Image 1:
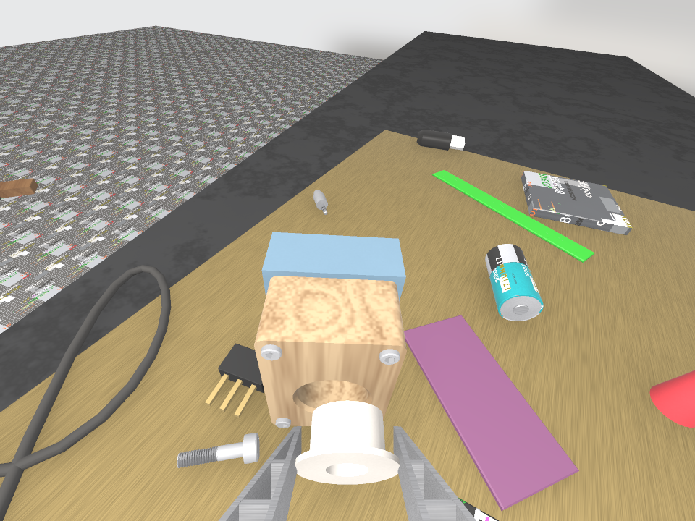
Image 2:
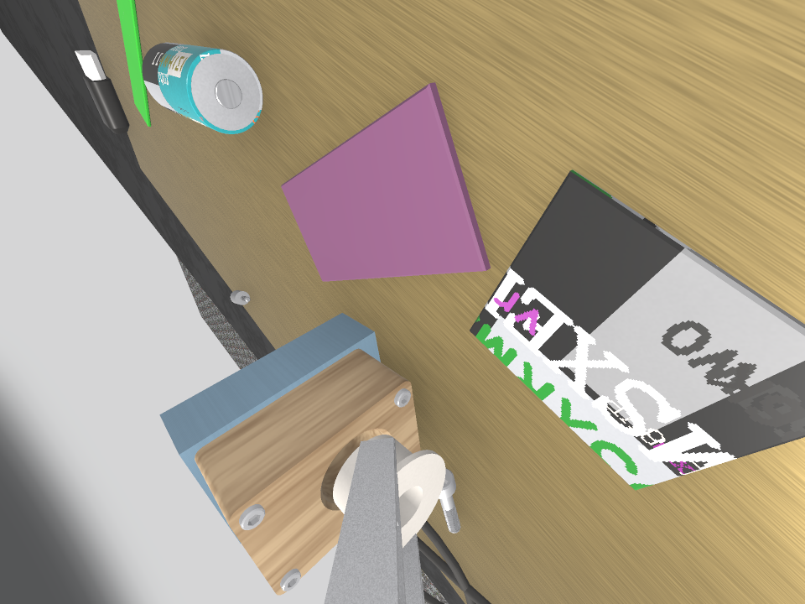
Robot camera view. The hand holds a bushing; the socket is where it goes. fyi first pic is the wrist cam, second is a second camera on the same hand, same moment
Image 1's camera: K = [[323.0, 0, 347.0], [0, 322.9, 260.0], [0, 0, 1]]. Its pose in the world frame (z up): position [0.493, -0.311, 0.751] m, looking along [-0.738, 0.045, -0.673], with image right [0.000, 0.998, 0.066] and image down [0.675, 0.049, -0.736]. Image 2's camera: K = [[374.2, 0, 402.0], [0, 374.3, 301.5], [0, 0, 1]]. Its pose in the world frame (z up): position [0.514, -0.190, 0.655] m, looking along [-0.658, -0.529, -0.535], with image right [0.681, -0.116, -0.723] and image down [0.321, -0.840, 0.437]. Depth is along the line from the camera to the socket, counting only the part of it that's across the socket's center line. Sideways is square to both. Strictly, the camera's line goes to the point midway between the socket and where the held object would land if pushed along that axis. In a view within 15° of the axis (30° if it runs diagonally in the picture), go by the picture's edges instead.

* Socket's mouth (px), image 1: (332, 399)
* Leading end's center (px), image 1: (347, 416)
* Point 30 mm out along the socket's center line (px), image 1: (329, 488)
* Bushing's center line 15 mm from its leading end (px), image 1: (347, 459)
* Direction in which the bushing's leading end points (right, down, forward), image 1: [0.00, -0.67, 0.74]
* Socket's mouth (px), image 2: (359, 469)
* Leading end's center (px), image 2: (367, 471)
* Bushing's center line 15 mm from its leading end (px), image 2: (397, 501)
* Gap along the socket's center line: 6.6 mm
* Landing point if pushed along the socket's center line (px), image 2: (355, 459)
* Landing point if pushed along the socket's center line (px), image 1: (347, 399)
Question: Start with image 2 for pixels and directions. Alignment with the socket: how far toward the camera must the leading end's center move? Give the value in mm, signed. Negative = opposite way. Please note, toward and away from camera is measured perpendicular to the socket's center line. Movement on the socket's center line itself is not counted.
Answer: -5.9
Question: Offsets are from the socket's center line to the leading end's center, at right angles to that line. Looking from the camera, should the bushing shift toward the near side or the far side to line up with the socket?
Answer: Far side
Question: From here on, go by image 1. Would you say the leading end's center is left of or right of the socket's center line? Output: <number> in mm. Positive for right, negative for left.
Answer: 6.0
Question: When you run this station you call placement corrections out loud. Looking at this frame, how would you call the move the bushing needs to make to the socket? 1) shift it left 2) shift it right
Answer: 1
